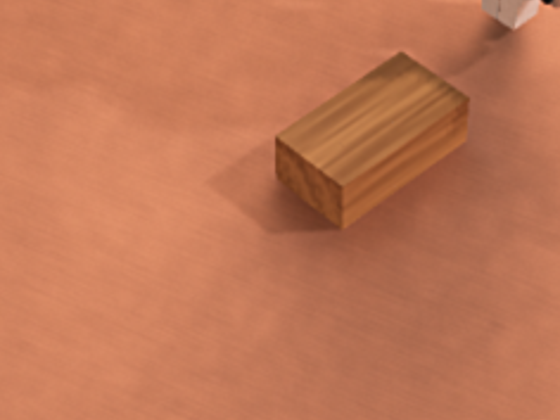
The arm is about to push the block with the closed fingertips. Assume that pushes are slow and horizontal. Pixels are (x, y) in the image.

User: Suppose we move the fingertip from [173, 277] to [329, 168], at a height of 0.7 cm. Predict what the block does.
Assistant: It slides along with almost no turn.
